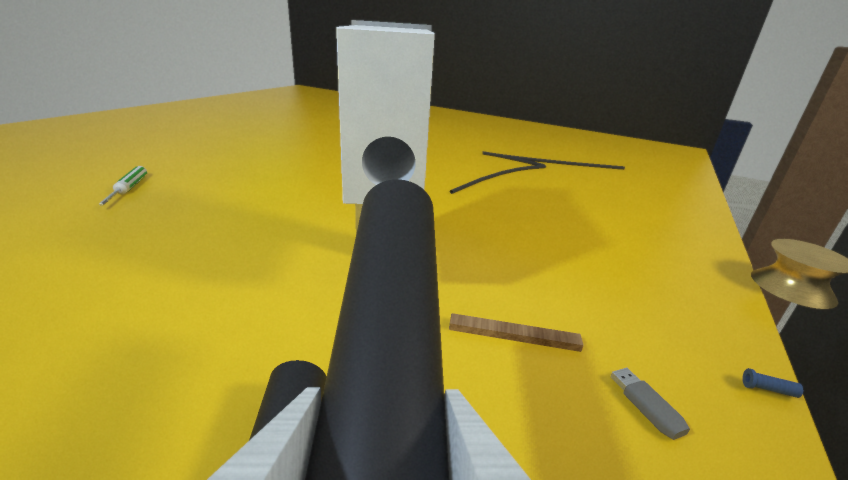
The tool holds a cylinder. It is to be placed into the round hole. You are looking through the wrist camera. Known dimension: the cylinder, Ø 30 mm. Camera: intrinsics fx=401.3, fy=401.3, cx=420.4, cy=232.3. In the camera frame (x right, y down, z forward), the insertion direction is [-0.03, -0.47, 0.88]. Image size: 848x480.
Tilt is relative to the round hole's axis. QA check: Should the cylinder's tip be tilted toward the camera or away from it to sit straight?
The tip should be tilted 8.3° away from the camera.

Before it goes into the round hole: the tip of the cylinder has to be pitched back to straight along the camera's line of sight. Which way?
Away from the lens

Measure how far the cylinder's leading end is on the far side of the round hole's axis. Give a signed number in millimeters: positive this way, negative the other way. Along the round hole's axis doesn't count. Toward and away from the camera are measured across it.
-2.6

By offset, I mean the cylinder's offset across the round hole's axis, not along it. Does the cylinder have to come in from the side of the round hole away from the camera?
No
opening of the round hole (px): (388,163)
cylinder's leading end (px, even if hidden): (398,208)
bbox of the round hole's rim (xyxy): [362, 136, 415, 188]
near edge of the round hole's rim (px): (390,136)
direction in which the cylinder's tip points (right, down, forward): [-0.01, -0.59, 0.81]
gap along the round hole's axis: 66.6 mm
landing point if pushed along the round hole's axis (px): (400,160)
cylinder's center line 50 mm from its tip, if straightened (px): (395,274)
